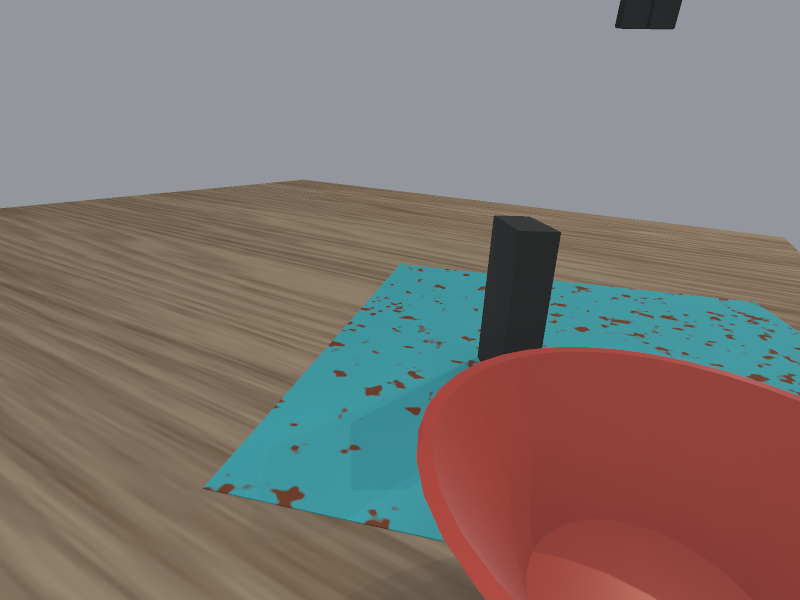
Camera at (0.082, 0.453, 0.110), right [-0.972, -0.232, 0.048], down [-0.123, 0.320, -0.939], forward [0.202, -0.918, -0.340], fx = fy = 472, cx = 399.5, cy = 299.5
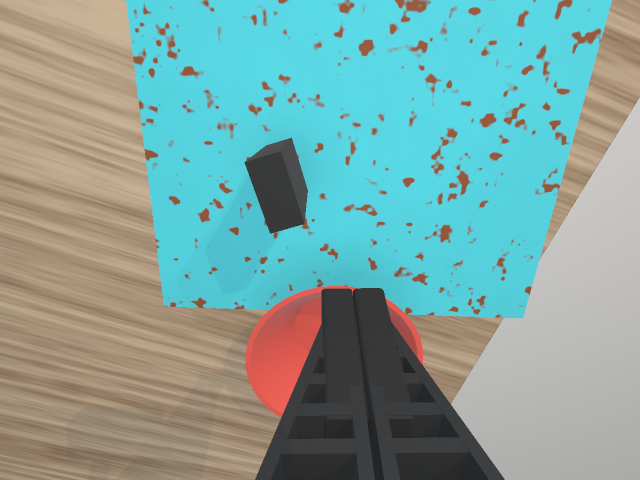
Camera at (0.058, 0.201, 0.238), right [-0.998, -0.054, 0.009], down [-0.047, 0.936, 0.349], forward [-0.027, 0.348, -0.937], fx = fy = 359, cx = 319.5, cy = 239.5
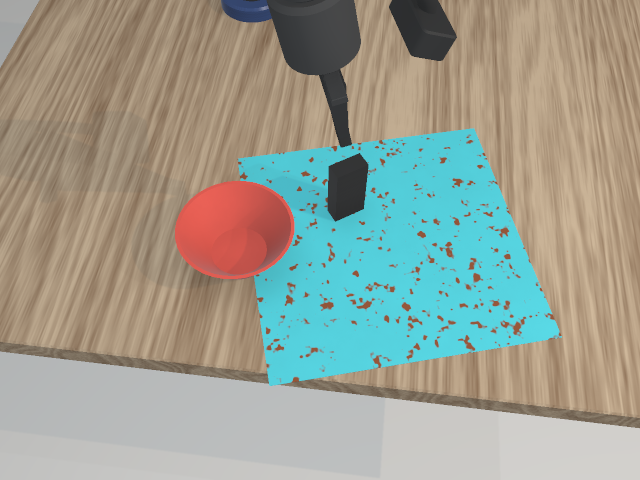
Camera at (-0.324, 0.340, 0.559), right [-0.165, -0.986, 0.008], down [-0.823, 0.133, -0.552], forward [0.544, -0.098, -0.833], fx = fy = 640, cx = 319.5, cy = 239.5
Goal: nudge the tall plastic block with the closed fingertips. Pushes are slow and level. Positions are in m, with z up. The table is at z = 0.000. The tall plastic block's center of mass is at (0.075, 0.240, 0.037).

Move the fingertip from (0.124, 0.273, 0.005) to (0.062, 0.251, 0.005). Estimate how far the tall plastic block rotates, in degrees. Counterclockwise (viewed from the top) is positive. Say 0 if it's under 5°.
58

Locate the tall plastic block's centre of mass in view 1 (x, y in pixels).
(514, 302)
